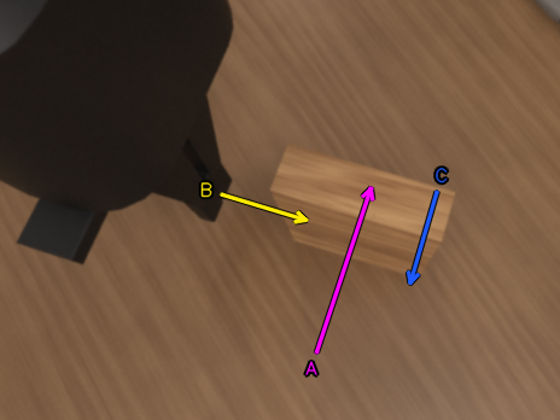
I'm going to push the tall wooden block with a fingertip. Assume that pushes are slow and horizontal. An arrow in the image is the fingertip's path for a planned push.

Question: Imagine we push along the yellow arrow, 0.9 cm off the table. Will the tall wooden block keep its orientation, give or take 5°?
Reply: Yes.
